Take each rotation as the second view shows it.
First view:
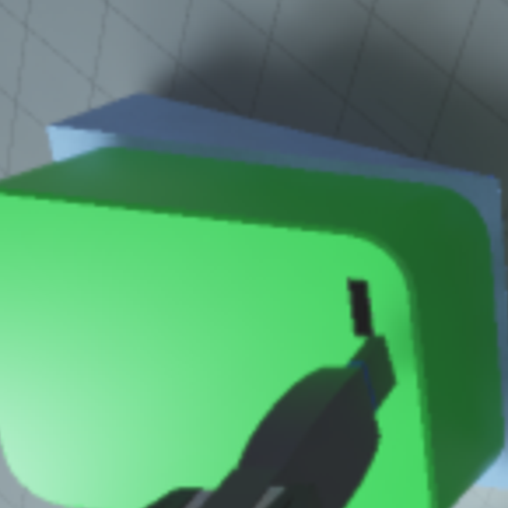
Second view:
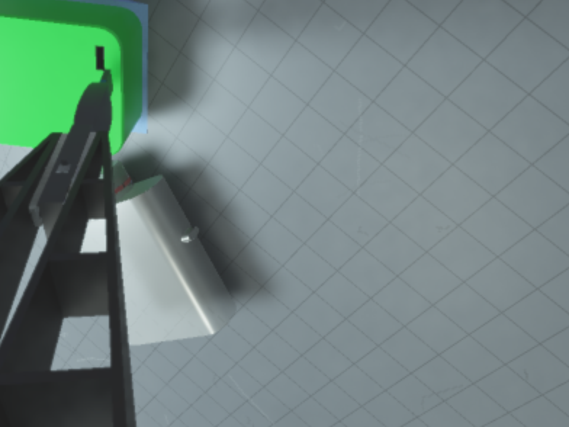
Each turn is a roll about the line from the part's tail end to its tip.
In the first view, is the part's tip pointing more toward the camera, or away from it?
away

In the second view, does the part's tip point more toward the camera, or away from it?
away
